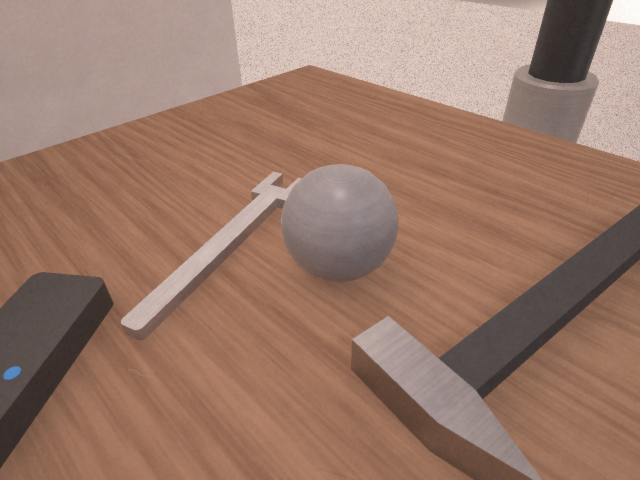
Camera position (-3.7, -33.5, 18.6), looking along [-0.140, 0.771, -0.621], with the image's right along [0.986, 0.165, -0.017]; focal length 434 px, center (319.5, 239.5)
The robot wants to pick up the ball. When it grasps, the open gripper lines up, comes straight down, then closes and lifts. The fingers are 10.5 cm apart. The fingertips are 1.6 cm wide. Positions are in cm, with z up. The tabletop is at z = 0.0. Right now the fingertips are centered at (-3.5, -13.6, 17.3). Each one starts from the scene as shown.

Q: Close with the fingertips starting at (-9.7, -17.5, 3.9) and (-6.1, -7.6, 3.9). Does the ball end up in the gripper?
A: Yes.

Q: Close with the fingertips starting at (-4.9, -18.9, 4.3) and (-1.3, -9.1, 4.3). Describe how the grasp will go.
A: It slips out as the fingers close.

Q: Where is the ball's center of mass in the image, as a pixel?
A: (339, 223)

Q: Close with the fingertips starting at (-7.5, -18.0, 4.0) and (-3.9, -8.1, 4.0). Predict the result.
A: It's held firmly, and lifts cleanly.
